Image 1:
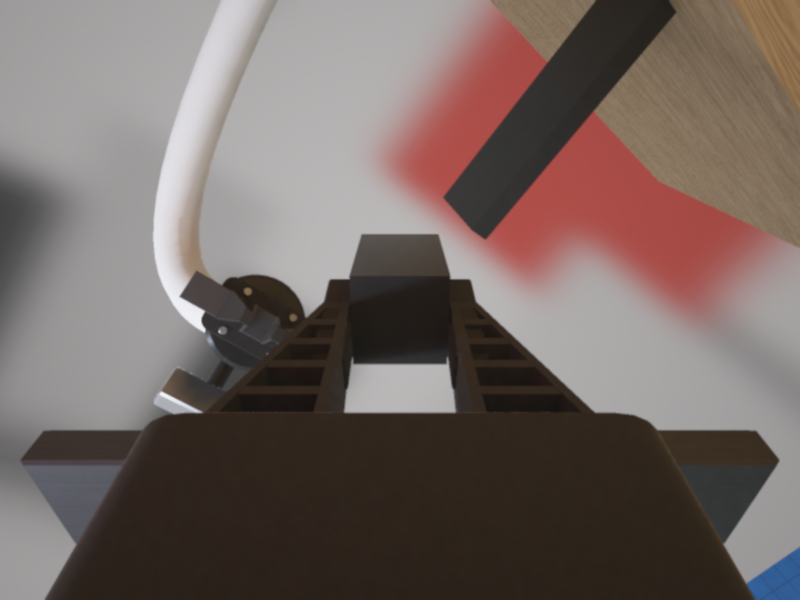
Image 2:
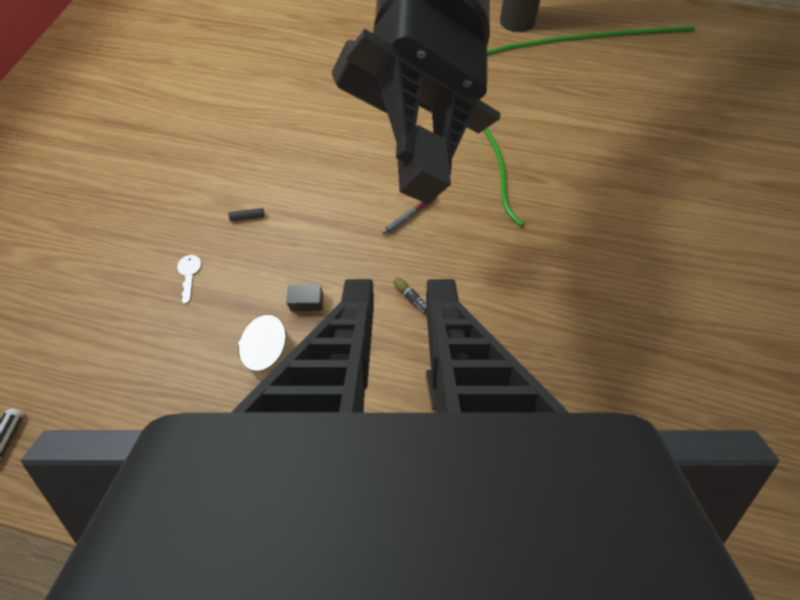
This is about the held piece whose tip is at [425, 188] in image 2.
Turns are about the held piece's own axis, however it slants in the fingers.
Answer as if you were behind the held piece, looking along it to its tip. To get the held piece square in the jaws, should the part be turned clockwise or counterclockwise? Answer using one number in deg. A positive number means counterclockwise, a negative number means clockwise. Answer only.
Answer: 0
